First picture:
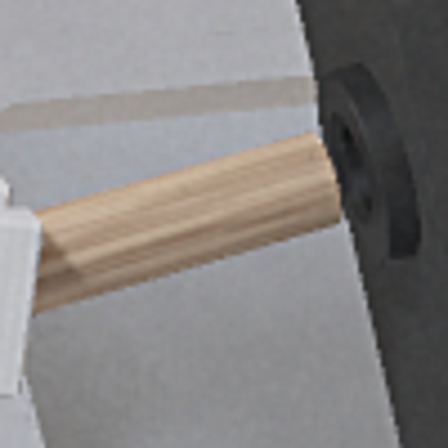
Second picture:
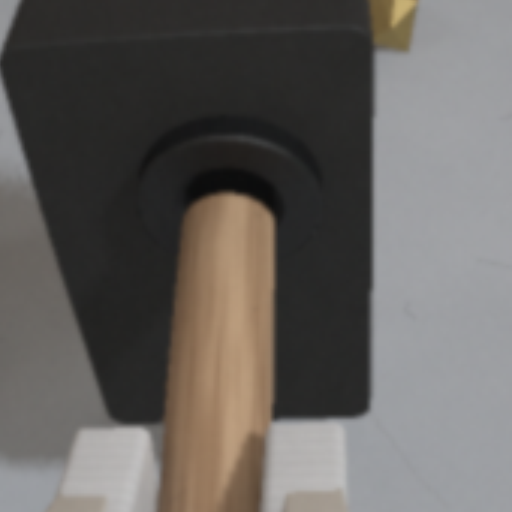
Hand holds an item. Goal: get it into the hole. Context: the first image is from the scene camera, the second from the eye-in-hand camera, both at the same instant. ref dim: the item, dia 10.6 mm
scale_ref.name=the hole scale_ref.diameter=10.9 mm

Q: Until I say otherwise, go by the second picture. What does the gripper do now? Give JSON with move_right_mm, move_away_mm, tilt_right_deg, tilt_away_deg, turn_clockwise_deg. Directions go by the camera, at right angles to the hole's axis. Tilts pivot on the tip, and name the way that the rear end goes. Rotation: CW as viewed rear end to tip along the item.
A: {"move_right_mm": -0.1, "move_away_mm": 0.0, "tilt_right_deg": 0, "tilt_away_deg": 0, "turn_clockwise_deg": 0}
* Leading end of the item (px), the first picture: (324, 177)
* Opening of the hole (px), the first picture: (350, 169)
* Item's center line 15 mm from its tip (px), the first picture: (193, 216)
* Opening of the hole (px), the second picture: (228, 209)
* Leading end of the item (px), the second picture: (228, 227)
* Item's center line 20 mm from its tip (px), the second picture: (220, 365)
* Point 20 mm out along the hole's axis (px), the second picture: (221, 342)
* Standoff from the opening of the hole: 3 mm
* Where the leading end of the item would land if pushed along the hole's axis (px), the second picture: (229, 209)
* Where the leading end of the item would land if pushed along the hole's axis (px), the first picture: (351, 170)
